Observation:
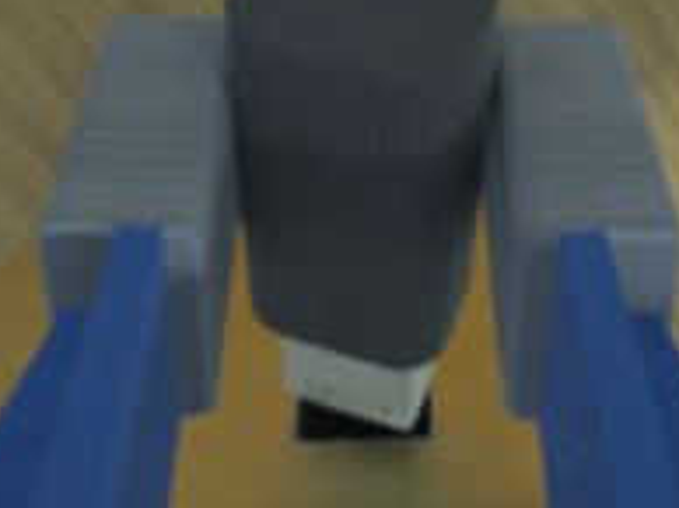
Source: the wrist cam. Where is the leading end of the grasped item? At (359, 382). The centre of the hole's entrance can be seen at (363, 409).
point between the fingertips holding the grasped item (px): (363, 106)
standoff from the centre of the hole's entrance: 3.7 mm
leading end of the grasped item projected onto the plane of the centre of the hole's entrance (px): (362, 408)
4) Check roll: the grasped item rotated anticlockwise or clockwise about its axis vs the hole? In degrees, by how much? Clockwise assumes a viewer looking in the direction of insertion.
20° clockwise
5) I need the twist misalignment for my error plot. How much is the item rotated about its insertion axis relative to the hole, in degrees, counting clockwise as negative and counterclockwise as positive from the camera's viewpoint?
-20°
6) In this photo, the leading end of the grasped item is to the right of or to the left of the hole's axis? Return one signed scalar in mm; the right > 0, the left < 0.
0.0
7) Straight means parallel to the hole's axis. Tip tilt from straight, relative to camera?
10° away from the camera.
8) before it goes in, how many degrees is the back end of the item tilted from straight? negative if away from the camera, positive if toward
+10°
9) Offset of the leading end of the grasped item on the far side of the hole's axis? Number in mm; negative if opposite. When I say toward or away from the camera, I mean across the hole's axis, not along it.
0.2
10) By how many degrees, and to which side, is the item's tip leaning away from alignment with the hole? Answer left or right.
3 degrees, left
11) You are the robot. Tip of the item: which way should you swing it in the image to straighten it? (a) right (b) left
a
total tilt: 10°
